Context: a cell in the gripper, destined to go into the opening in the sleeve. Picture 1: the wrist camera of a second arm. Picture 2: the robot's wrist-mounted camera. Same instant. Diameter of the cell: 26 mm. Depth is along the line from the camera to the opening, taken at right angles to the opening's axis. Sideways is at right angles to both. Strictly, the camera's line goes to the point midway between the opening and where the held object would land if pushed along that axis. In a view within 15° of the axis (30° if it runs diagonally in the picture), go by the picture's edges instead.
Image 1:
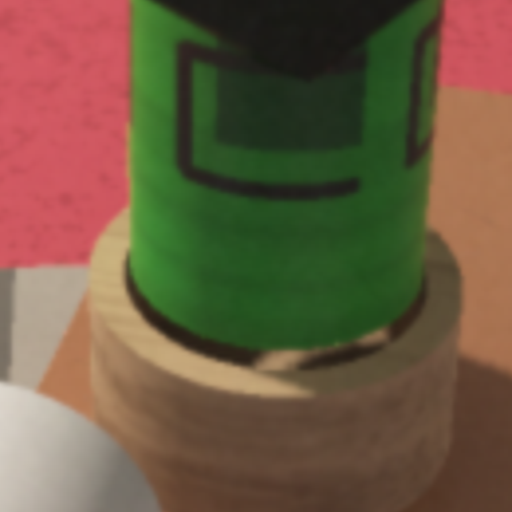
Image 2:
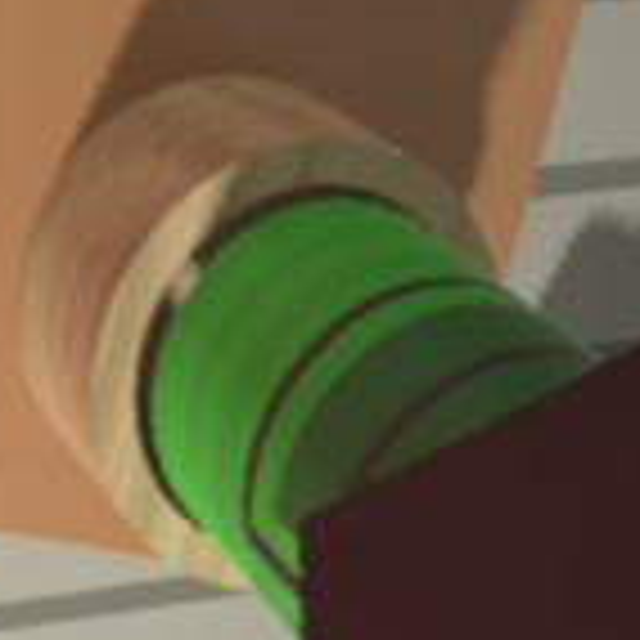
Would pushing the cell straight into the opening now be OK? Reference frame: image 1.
Yes. It's lined up and straight, so slide it straight in.
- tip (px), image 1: (274, 260)
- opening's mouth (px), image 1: (274, 272)
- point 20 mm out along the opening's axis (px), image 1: (280, 79)
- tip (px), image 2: (317, 380)
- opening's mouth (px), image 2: (307, 373)
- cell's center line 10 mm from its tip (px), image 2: (382, 440)
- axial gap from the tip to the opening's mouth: 1.4 mm
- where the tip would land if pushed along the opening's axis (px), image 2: (309, 373)
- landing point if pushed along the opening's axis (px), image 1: (274, 273)
